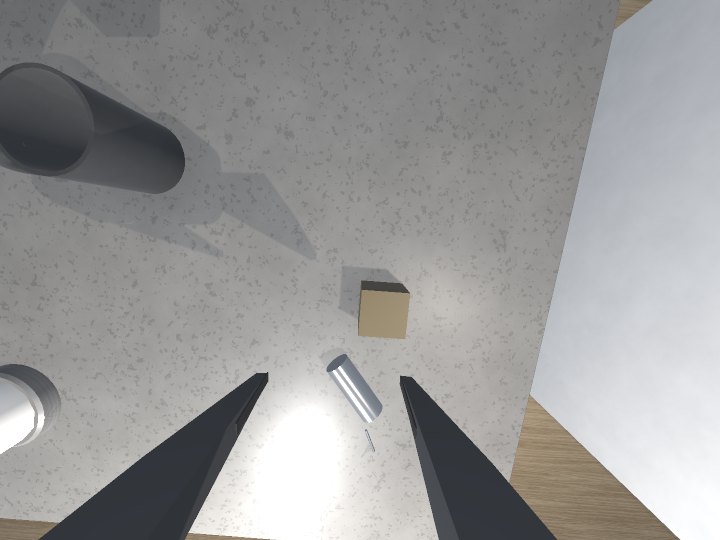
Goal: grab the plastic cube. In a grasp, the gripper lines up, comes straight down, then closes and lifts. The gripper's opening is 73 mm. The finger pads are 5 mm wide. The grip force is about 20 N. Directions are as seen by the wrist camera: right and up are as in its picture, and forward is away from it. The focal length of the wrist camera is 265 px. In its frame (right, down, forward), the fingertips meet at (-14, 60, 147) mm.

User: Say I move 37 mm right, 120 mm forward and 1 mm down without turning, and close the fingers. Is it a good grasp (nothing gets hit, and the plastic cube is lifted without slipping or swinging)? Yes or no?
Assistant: Yes

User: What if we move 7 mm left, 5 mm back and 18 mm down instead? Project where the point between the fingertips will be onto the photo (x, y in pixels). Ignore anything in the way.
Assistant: (320, 415)

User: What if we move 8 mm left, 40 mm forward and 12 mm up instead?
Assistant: (328, 338)

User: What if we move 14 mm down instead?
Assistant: (334, 402)

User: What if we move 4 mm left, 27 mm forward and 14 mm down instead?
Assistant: (332, 382)

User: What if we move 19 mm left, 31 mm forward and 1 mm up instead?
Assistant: (310, 357)

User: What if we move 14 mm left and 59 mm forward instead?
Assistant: (323, 347)

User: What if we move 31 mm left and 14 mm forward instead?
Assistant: (285, 368)

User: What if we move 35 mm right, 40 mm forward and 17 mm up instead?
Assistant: (388, 330)
